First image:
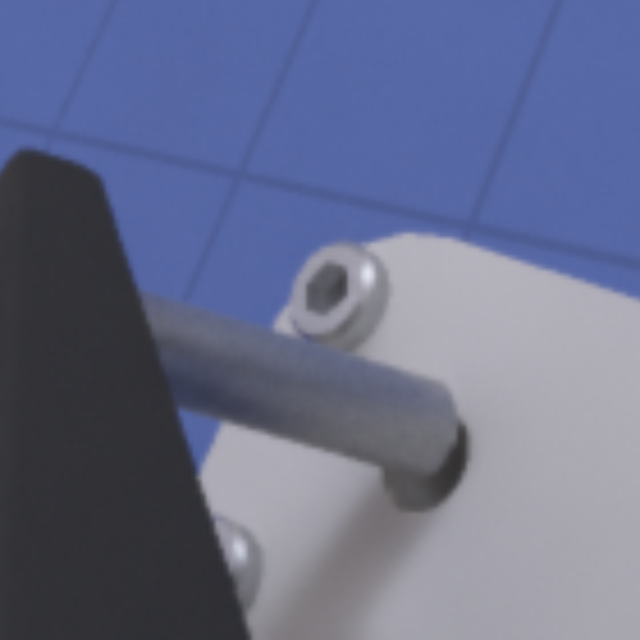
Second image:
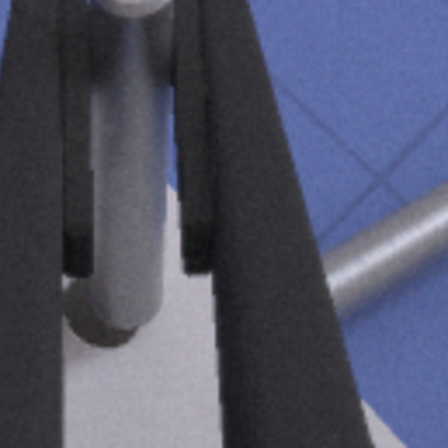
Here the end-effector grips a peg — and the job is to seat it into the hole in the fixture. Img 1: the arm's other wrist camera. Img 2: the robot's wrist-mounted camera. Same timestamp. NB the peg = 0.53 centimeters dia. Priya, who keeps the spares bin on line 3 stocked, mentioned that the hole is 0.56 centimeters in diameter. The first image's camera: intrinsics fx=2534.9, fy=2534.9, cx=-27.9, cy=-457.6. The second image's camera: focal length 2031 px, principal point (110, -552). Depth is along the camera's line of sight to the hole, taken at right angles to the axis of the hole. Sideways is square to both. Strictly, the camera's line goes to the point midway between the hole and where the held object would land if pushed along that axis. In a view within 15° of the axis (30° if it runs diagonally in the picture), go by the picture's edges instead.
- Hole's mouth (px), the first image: (425, 459)
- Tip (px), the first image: (437, 431)
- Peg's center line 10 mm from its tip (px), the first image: (277, 384)
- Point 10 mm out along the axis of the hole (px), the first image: (304, 384)
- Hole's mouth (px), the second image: (100, 309)
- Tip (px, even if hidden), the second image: (126, 300)
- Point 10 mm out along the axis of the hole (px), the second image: (148, 230)
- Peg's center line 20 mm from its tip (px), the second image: (129, 120)
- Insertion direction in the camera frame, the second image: [-0.33, 0.77, 0.55]
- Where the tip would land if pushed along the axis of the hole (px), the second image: (122, 306)
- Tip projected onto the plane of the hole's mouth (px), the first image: (446, 437)

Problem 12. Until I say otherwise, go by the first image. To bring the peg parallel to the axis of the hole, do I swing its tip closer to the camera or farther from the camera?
Farther

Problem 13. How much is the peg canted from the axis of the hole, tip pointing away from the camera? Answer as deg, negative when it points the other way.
-13

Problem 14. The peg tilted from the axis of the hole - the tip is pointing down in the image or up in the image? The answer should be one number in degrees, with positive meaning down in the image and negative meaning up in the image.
-14

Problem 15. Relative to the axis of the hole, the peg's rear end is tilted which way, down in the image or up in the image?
Down

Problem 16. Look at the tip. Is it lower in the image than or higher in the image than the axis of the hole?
Higher

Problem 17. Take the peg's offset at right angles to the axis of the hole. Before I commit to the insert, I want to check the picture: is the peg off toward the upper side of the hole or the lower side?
It's off toward the upper side in the picture.

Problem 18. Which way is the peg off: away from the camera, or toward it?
toward

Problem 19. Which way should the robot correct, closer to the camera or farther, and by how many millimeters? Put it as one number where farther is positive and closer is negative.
+0.6 mm

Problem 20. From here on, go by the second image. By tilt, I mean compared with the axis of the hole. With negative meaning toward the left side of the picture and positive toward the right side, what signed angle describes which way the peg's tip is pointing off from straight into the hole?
+17°
